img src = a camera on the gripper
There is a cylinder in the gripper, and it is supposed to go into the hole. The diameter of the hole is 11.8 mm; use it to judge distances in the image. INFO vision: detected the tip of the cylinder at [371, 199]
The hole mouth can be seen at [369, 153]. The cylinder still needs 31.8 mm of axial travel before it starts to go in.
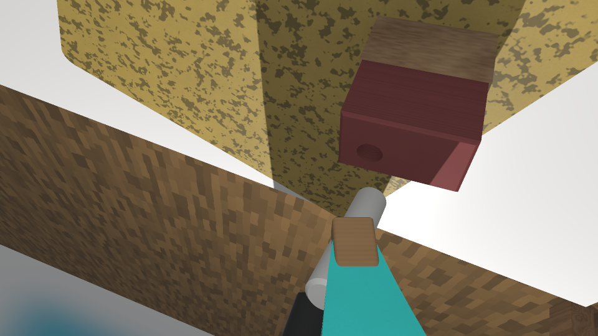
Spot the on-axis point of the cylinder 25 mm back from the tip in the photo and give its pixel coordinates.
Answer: [352, 237]
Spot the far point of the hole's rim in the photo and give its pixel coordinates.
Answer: [367, 161]
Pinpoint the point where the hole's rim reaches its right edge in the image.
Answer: [382, 157]
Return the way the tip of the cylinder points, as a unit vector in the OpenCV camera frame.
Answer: [0.39, -0.44, 0.81]
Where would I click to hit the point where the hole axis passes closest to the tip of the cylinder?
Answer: [350, 211]
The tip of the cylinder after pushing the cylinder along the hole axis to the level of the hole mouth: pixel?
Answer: [390, 138]
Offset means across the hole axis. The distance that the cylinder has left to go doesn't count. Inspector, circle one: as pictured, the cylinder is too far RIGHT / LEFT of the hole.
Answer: Right
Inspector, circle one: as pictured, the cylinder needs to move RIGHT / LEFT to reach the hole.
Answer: Left
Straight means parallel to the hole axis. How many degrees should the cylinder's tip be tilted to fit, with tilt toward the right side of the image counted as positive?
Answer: -5.5°
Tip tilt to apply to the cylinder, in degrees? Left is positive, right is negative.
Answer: +5.5°
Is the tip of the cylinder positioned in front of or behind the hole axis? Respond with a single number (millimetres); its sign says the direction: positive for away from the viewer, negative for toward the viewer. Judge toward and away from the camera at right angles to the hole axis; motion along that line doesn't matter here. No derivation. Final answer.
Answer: -13
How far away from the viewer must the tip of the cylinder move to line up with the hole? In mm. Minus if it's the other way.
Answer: 13
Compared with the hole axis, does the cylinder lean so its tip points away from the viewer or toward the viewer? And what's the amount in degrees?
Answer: 22.3° away
